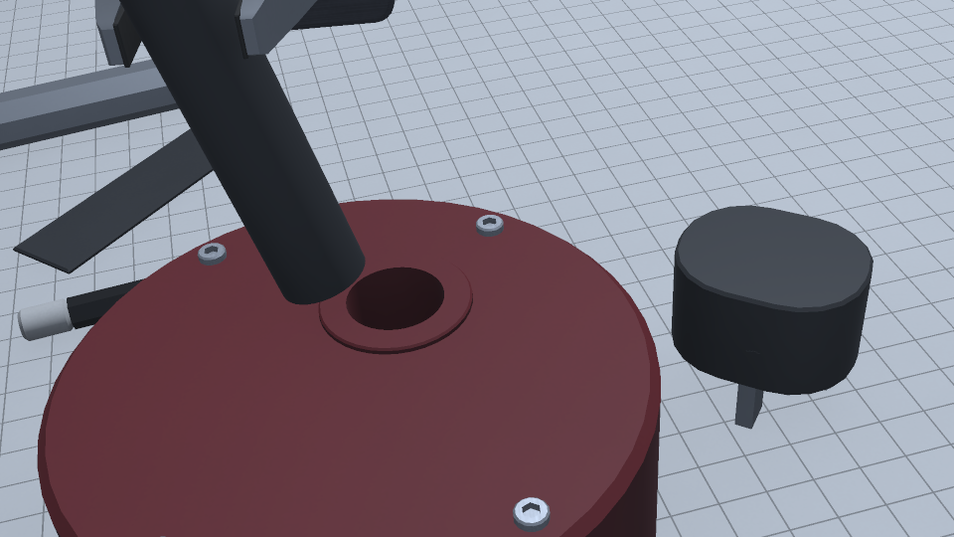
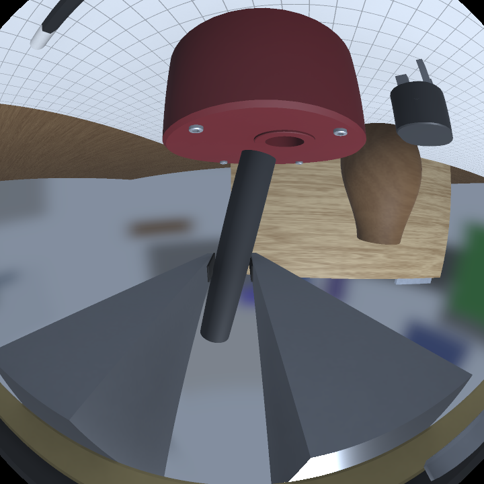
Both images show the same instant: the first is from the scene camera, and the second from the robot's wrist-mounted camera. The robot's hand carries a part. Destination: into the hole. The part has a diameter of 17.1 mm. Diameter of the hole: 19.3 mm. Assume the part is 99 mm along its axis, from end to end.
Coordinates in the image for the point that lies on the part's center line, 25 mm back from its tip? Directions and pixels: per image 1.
[268, 168]
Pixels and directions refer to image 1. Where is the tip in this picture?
[323, 274]
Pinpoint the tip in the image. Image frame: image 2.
[258, 156]
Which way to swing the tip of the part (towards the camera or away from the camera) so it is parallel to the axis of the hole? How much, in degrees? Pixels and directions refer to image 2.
towards, 4 degrees
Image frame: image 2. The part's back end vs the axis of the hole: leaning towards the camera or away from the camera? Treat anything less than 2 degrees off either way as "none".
towards
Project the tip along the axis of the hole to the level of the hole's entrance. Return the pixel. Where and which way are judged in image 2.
[258, 141]
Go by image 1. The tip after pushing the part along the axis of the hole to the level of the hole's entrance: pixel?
[329, 305]
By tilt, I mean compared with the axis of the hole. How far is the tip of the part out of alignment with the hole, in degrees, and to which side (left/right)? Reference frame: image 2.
14 degrees, right
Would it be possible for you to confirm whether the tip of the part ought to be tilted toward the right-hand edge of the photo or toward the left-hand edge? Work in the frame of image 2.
It ought to be tilted toward the left-hand edge.
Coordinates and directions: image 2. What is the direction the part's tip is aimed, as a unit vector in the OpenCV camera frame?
[0.24, -0.95, -0.17]
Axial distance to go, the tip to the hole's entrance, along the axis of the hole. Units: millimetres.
7.5 mm
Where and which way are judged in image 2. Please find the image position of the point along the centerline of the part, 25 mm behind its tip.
[246, 205]
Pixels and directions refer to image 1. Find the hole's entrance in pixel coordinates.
[395, 297]
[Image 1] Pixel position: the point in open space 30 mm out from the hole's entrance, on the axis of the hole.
[376, 168]
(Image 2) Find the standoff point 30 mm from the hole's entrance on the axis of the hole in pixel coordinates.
[285, 201]
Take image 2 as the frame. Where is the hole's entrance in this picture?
[284, 142]
